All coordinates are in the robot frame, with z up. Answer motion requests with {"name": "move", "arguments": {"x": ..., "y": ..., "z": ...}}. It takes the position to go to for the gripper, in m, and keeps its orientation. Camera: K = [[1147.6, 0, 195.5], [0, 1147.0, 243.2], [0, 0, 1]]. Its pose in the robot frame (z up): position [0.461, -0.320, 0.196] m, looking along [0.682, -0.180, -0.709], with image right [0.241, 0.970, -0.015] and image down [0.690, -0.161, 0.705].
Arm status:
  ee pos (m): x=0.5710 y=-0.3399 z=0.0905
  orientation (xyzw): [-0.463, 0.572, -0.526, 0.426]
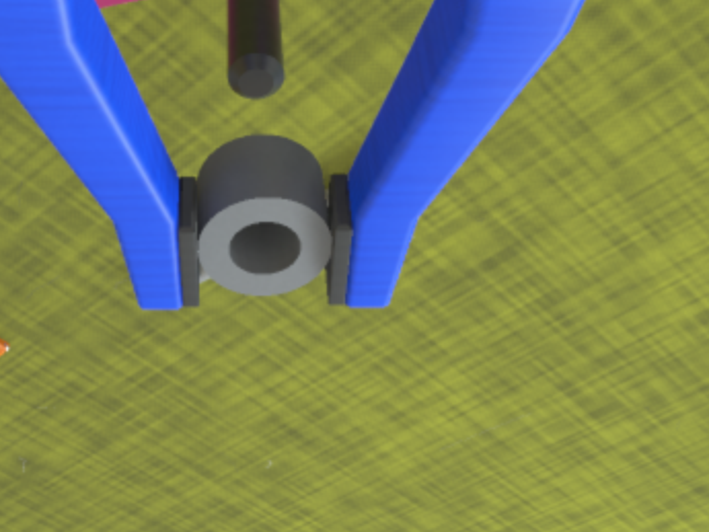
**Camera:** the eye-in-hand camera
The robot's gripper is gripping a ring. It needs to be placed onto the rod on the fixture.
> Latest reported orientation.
[-0.463, 0.572, -0.526, 0.426]
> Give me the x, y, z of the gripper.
x=0.5710 y=-0.3399 z=0.0905
